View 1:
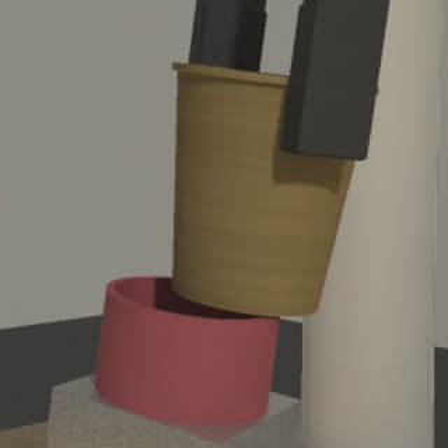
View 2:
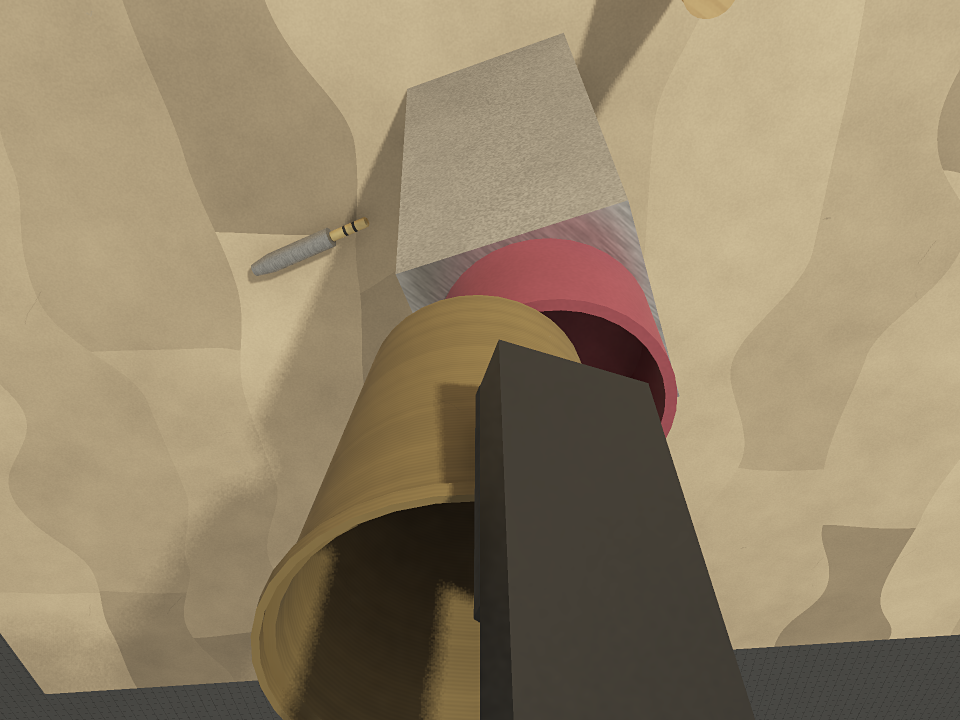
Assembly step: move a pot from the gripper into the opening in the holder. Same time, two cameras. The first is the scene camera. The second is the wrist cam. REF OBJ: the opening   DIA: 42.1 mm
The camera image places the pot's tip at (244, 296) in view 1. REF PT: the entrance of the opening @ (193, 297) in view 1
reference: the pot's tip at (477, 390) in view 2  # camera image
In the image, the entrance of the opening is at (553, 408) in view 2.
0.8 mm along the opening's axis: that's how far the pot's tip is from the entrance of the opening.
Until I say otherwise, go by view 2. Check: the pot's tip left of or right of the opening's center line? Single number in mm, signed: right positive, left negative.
-14
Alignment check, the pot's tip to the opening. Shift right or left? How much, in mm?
right, 14 mm
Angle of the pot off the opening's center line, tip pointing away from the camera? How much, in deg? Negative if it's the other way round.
0
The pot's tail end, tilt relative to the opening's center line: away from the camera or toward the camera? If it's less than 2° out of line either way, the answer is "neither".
neither
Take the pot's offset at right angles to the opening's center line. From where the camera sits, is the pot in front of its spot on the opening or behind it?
in front
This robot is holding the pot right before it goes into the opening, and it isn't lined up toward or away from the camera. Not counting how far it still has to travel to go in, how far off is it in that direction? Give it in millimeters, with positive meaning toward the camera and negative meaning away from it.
+6 mm
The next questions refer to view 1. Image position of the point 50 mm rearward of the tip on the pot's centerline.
(269, 113)
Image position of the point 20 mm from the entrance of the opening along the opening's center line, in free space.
(203, 223)
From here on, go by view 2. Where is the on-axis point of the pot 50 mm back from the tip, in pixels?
(476, 598)
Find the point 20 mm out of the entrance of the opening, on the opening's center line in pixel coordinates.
(562, 476)
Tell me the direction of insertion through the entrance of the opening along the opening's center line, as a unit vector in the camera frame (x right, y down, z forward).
[0.00, -0.52, 0.85]
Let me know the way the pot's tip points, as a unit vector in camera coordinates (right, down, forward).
[0.00, -0.52, 0.85]
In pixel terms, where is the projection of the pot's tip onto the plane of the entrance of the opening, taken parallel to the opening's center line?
(477, 387)
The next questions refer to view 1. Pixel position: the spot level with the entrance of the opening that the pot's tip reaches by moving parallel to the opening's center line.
(244, 299)
